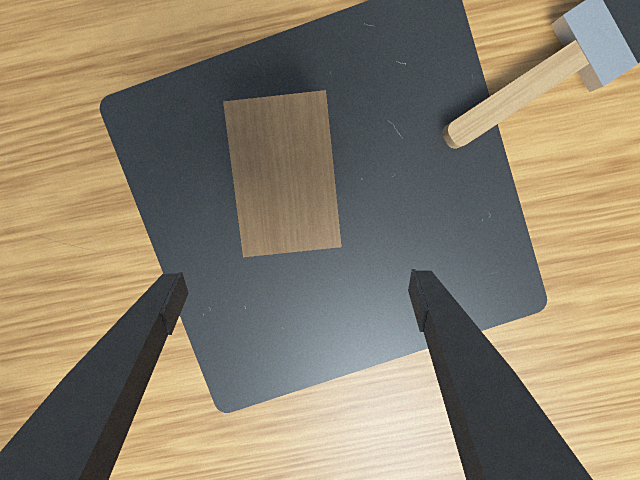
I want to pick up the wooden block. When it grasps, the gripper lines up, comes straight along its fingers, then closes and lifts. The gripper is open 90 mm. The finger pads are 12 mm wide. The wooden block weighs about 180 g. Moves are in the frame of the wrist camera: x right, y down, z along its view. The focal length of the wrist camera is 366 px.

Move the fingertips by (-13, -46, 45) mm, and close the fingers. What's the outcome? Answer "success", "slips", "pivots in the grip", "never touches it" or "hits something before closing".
never touches it

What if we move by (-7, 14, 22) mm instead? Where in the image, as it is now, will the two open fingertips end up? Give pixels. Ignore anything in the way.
(188, 306) and (383, 304)

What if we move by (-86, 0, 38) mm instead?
(43, 273) and (221, 271)

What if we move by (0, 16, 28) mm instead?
(207, 309) and (395, 307)

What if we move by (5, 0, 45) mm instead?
(227, 272) and (398, 269)

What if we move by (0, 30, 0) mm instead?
(185, 356) and (409, 353)

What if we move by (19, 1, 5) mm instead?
(234, 282) and (451, 280)

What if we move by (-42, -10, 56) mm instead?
(147, 252) and (309, 250)

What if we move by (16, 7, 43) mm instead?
(247, 285) and (420, 283)
